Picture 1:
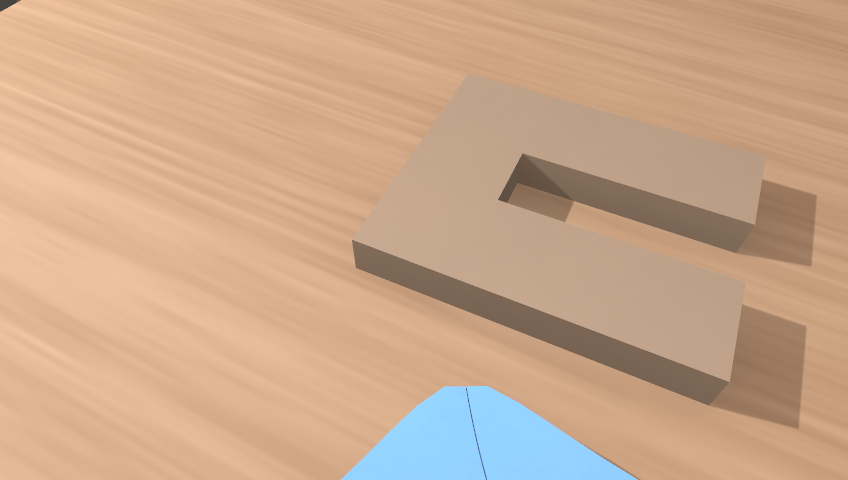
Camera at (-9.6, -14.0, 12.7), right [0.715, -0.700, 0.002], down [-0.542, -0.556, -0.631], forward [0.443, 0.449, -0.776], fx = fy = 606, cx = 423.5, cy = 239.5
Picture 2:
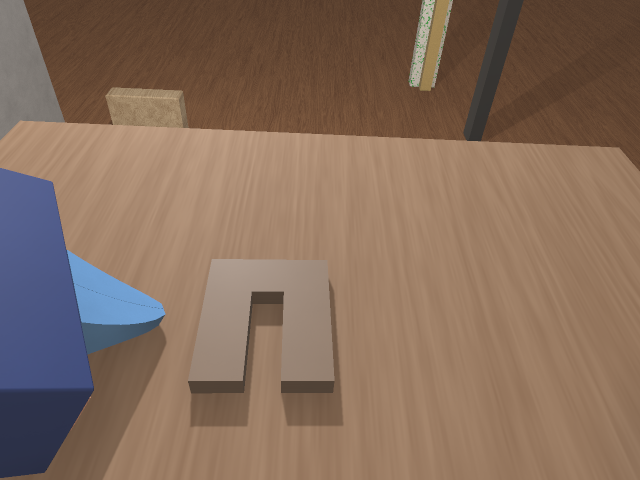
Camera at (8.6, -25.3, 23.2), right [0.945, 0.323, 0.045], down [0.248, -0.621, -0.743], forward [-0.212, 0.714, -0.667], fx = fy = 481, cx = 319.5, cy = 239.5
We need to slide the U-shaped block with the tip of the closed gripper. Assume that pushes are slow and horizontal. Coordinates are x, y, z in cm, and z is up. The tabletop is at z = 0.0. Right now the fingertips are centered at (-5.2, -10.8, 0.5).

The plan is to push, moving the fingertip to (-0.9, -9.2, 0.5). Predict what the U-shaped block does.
It slides along with almost no turn.

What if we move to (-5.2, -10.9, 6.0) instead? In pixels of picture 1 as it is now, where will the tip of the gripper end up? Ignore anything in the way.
(490, 245)
